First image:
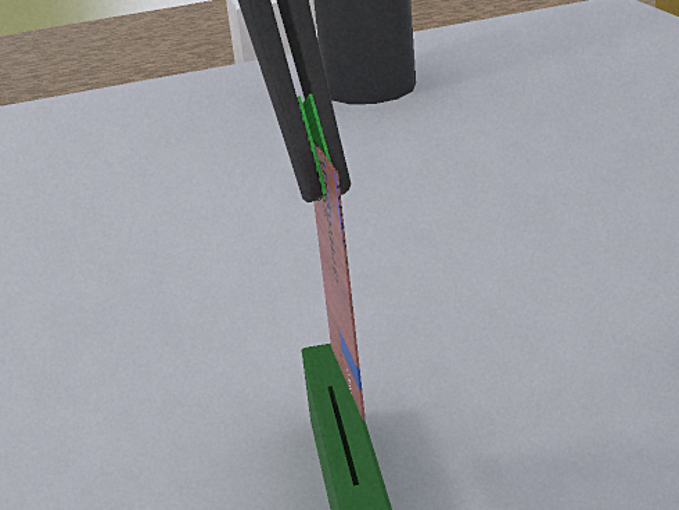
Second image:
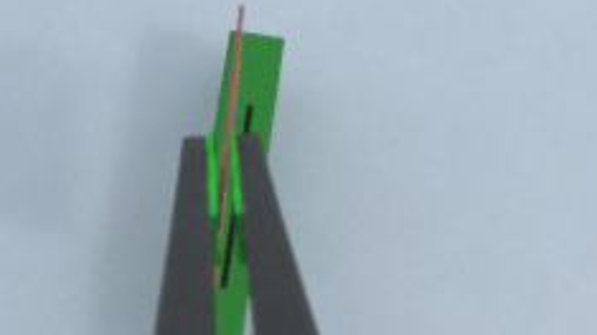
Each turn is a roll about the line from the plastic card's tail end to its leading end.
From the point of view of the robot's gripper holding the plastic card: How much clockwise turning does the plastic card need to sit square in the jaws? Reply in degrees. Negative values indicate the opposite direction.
-9.7
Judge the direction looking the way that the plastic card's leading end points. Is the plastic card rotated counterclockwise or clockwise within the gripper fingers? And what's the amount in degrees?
Clockwise, 9.7°
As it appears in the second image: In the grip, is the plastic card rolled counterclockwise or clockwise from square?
Clockwise
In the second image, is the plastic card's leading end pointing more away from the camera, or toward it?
Away
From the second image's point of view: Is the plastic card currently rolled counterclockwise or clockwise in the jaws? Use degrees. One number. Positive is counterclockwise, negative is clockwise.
-9.7
